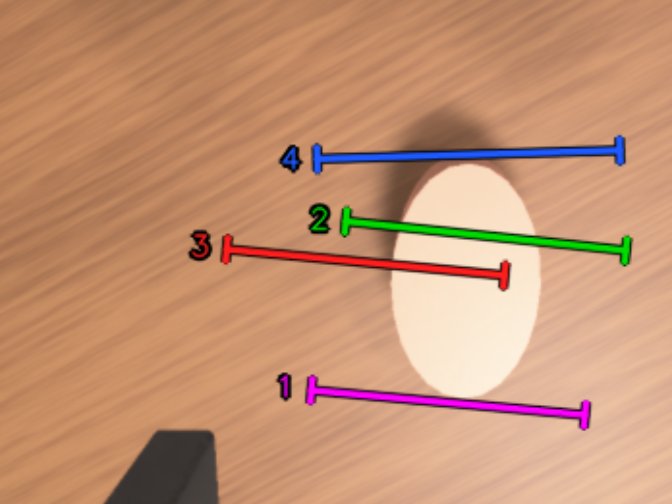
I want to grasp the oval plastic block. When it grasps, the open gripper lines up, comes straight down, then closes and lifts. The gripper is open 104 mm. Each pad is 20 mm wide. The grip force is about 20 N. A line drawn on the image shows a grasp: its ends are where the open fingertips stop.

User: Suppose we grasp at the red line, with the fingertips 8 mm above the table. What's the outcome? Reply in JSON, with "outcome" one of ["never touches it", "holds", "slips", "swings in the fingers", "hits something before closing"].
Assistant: {"outcome": "hits something before closing"}
